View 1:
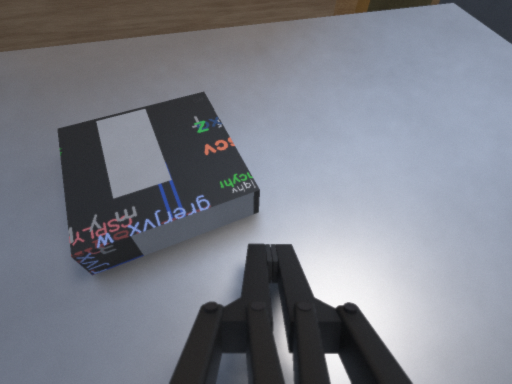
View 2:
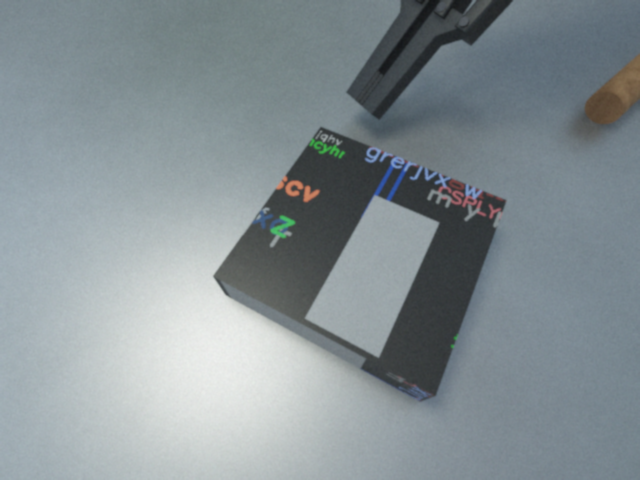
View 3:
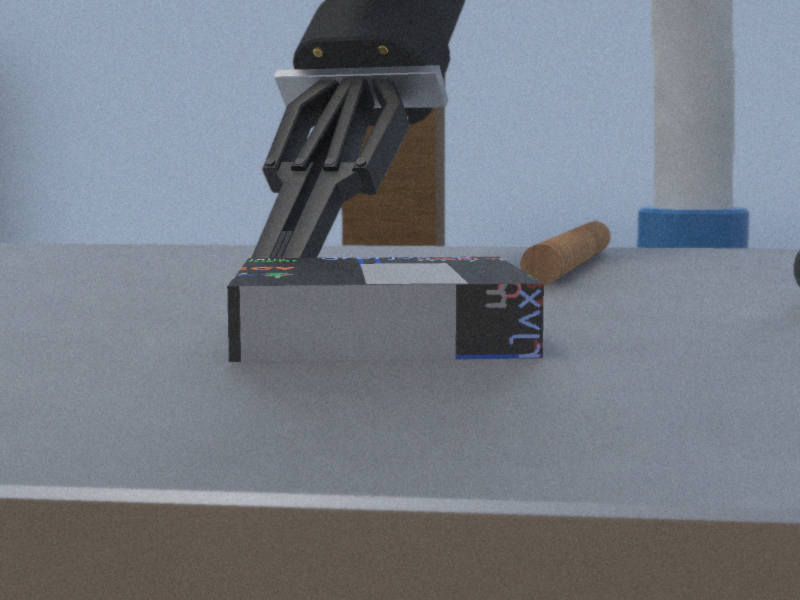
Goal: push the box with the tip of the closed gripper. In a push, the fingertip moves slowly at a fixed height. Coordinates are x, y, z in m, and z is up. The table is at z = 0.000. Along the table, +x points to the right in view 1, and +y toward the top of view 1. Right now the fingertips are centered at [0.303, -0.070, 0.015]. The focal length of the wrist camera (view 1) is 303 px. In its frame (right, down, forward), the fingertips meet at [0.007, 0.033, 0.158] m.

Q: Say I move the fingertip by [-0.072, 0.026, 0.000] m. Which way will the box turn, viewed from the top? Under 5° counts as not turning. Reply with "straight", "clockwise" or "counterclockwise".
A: clockwise

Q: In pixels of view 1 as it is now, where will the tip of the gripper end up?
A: [141, 210]
